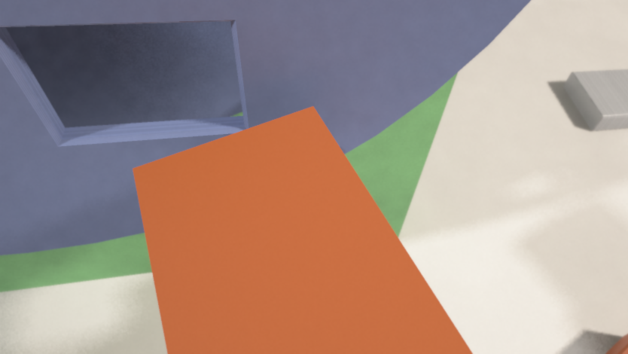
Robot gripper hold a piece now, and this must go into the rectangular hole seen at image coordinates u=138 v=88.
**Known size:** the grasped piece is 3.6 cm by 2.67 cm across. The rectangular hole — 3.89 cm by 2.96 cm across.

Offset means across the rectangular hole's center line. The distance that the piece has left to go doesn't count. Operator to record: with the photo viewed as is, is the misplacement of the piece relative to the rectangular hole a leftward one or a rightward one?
Rightward
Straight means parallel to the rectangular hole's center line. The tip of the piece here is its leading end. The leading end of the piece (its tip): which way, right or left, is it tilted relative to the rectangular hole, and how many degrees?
Left, 12.4°
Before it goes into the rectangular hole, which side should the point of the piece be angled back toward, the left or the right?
It should be angled back toward the right.
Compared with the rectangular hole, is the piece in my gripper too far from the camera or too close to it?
It's too far from the camera.
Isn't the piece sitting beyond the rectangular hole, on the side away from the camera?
Yes
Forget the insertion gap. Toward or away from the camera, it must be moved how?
Toward the camera
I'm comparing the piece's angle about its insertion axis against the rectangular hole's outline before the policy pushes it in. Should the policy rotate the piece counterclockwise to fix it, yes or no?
No.
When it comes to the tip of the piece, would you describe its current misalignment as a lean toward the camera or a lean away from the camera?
Away
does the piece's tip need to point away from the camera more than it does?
no
